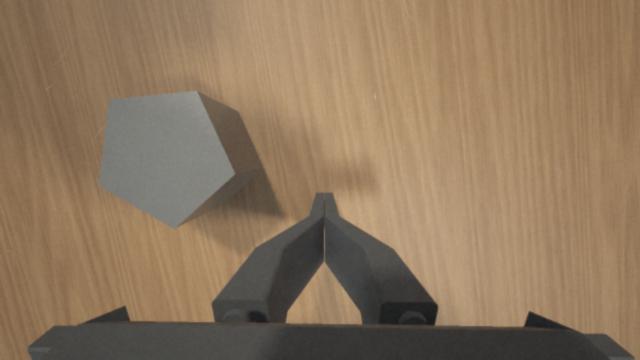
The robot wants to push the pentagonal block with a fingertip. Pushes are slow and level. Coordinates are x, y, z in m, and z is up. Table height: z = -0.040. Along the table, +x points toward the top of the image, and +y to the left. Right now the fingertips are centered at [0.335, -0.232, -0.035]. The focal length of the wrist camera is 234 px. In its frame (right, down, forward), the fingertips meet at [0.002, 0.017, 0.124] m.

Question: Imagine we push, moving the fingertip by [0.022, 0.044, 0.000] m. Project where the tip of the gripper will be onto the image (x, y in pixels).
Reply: [240, 171]

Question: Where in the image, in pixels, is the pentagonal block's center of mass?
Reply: [193, 156]

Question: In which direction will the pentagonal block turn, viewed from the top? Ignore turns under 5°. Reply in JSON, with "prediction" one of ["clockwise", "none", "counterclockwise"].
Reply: {"prediction": "none"}
